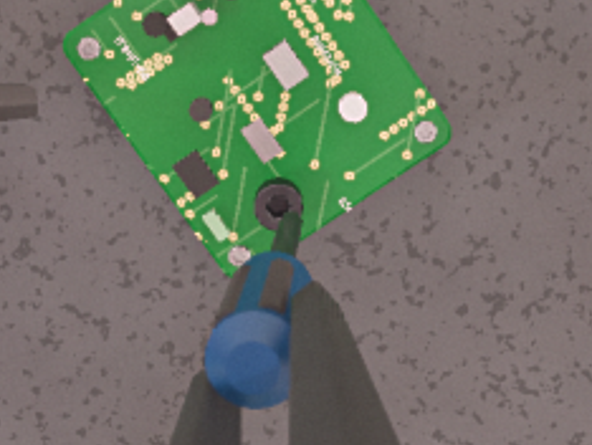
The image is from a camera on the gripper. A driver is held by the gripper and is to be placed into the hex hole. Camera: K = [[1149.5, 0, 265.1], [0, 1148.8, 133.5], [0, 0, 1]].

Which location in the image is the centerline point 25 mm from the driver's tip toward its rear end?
(284, 248)
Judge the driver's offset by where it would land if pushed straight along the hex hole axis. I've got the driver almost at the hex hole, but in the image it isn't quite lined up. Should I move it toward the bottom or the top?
bottom
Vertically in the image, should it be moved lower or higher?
Lower
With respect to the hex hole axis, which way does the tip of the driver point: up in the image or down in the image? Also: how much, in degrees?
Down, 4°
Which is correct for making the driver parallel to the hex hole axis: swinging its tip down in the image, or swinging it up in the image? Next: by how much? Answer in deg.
Up, 4°
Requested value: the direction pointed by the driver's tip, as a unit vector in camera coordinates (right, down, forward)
[0.07, -0.12, 0.99]
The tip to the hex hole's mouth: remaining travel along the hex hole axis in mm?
Can't tell exactly from nearly end-on: roughly 0 to 19 mm. A look from the side would help.
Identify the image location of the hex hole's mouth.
(278, 208)
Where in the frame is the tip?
(291, 221)
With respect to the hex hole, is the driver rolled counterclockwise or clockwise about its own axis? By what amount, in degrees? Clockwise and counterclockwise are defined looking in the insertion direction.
Unclear from this view: probably between 15° clockwise and 12° counterclockwise. I'd look again from closer, or from another side.
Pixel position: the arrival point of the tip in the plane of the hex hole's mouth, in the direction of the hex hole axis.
(290, 203)
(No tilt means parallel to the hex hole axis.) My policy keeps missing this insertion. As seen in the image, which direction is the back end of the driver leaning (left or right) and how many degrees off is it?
Left, 4 degrees
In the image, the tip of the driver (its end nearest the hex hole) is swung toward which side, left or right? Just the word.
right
